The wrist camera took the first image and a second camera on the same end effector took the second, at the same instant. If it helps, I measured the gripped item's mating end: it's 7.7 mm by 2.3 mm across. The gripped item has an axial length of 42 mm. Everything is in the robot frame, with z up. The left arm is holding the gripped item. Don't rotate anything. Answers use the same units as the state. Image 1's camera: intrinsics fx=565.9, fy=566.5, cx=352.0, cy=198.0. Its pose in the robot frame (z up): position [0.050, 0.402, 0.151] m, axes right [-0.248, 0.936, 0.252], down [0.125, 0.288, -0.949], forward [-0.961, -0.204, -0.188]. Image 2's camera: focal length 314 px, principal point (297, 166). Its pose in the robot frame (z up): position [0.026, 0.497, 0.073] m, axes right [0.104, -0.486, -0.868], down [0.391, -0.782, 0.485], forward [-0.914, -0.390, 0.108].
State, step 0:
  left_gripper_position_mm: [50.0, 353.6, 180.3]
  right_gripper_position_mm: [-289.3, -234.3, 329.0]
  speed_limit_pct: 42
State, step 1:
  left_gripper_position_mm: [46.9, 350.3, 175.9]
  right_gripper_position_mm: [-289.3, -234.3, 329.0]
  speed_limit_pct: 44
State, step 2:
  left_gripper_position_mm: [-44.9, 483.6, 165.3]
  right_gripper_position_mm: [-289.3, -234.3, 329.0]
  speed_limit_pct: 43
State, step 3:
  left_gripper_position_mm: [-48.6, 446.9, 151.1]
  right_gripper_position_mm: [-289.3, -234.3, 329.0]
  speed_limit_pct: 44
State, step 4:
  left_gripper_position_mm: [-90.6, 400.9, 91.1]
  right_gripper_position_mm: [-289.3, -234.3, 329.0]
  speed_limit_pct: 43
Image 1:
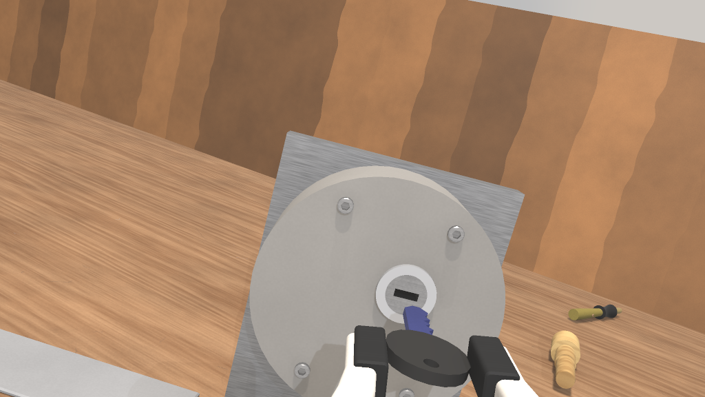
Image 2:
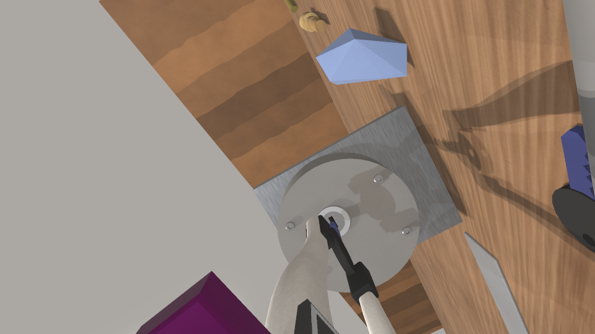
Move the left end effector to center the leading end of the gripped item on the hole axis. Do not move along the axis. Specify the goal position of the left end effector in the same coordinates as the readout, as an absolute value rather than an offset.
[-90.1, 398.8, 91.6]

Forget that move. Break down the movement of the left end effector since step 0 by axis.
[-140.6, 47.3, -89.2]

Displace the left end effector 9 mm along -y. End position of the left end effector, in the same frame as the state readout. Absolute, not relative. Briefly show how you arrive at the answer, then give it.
Now at [-90.6, 400.9, 91.1]
Move by [0.0, -9.0, 0.0]
x: -90.6 + 0.0 = -90.6
y: 400.9 - 9.0 = 391.9
z: 91.1 + 0.0 = 91.1
Answer: [-90.6, 391.9, 91.1]
